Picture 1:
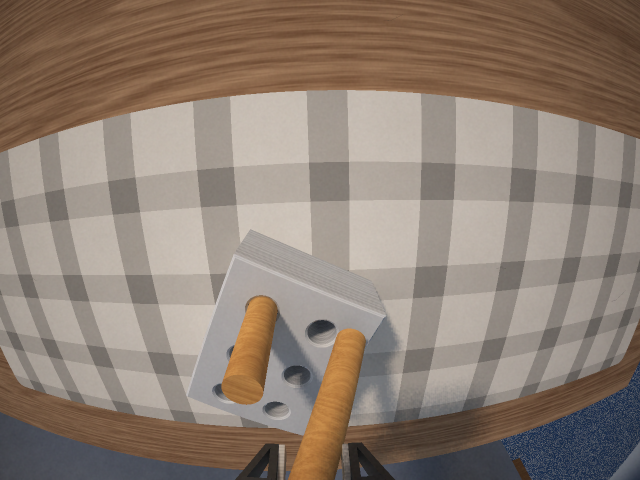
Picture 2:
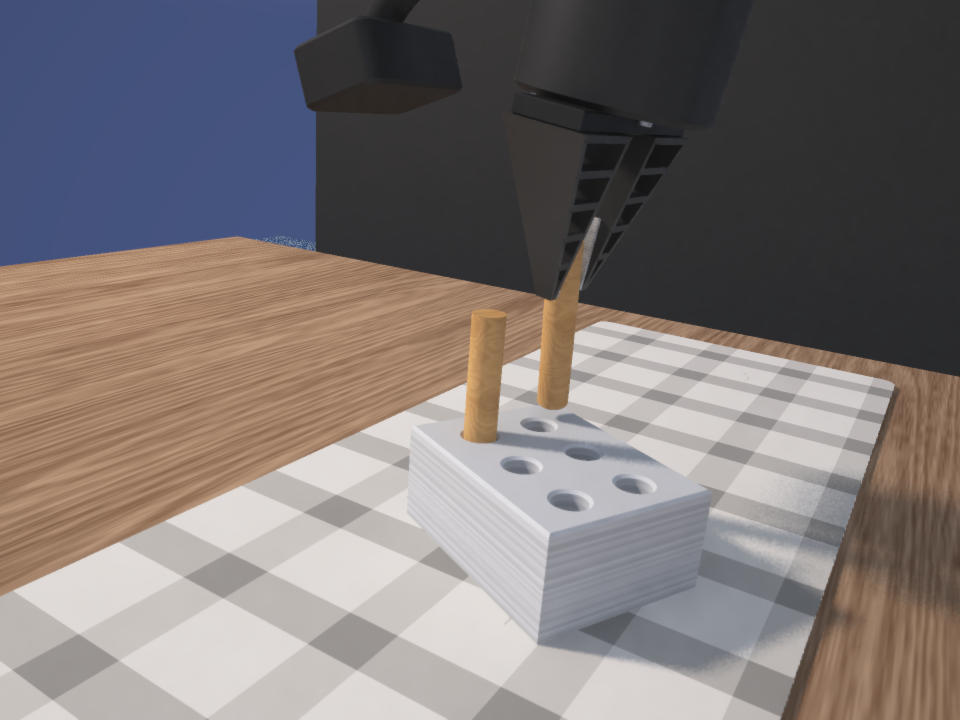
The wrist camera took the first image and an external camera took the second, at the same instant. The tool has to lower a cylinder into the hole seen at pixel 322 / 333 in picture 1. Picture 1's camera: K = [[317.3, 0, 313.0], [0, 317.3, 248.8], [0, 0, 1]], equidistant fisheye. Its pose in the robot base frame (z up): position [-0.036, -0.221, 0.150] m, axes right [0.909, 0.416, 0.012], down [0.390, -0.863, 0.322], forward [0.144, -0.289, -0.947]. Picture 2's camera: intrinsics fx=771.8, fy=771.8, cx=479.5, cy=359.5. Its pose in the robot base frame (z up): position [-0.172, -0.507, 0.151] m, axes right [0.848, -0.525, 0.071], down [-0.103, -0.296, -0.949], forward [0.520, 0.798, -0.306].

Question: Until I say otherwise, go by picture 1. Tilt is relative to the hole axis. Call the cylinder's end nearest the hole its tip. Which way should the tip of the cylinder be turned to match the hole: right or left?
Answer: Left

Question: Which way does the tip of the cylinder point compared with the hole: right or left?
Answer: Right

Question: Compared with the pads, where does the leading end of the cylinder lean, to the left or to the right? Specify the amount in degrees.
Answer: right, 15.5°

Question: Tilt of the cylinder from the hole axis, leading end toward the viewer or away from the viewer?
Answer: toward

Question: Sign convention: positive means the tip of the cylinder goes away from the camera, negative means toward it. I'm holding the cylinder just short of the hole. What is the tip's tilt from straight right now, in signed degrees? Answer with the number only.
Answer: -4.5
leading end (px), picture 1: (351, 340)
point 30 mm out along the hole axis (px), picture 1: (325, 381)
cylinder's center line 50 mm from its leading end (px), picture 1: (321, 445)
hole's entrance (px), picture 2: (539, 424)
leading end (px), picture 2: (552, 400)
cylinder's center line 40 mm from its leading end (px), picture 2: (559, 314)
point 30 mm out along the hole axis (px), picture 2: (546, 350)
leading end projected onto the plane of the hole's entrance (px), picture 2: (550, 415)
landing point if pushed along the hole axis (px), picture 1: (349, 331)

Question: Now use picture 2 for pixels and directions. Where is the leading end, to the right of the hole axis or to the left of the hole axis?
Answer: right

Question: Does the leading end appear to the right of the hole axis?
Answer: yes
